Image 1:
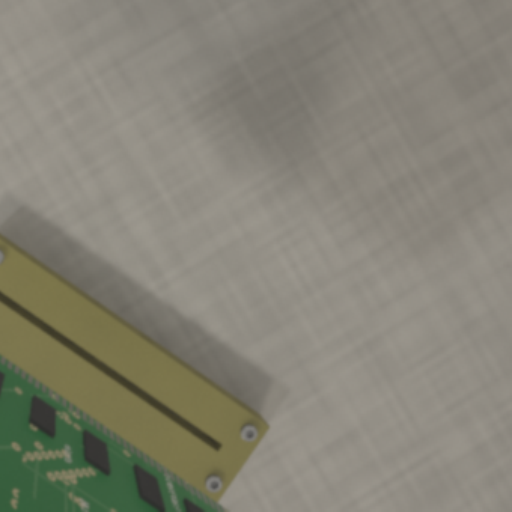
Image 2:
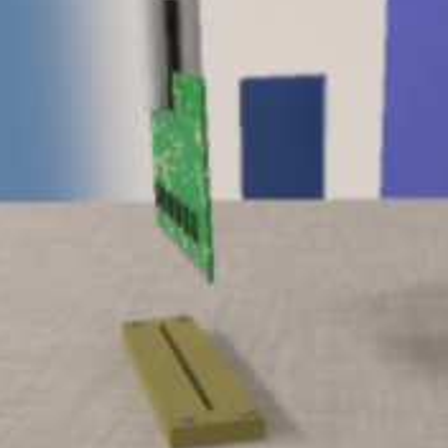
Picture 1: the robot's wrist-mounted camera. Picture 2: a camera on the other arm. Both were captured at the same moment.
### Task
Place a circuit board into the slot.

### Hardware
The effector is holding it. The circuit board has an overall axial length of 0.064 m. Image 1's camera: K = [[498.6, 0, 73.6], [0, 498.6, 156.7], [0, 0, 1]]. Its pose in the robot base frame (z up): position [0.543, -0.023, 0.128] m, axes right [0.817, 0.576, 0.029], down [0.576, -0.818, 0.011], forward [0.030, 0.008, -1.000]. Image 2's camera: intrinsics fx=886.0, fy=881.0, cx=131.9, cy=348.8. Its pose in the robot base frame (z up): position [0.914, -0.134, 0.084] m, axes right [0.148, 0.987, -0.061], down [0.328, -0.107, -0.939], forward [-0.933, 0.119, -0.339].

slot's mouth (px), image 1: [104, 368]
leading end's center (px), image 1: [127, 444]
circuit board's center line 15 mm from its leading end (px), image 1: [135, 486]
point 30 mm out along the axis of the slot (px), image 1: [114, 415]
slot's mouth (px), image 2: [183, 362]
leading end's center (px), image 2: [182, 250]
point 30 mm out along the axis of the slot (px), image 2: [179, 287]
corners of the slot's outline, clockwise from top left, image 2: [158, 325], [164, 325], [215, 408], [206, 409]
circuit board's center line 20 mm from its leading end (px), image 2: [178, 197]
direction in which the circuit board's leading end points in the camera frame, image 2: [0.08, 0.94, 0.34]
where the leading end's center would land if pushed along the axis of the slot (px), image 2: [186, 362]
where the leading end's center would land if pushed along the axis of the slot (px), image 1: [109, 367]

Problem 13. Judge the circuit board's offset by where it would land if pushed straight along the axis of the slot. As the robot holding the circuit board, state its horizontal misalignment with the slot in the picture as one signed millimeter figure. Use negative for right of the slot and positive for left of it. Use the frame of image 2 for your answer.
-1 mm

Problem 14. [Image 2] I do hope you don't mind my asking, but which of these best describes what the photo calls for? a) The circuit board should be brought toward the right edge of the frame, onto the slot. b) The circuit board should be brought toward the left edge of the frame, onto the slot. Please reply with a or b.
b

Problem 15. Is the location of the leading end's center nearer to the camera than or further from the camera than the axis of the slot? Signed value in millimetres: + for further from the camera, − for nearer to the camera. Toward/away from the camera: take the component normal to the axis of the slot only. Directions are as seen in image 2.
-1

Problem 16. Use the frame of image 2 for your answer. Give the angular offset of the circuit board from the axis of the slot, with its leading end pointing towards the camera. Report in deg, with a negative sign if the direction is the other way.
0

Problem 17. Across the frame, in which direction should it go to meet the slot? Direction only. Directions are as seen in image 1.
left

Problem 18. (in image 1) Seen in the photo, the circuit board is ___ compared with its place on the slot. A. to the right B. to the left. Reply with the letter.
A
